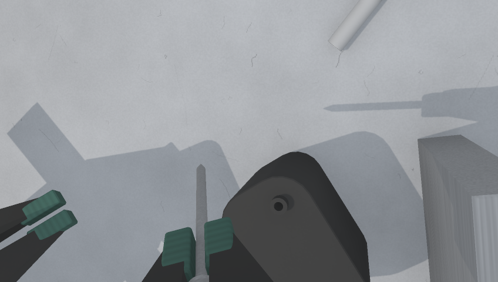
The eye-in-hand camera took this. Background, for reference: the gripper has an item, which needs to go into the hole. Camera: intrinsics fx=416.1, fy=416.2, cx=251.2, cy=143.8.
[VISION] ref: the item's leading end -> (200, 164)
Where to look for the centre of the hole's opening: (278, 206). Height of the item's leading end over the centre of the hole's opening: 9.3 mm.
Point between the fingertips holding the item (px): (201, 238)
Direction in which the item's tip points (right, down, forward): [-0.12, -0.33, 0.94]
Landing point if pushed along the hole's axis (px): (210, 158)
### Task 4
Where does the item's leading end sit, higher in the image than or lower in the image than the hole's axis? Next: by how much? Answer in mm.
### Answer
15.1 mm higher
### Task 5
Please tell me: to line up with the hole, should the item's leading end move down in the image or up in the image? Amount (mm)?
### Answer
15.1 mm down
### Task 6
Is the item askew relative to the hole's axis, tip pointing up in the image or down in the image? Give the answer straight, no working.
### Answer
Up
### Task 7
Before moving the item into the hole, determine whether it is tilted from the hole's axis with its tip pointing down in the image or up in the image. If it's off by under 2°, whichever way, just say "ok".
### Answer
Up
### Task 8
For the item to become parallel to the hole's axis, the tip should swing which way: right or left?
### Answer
Right
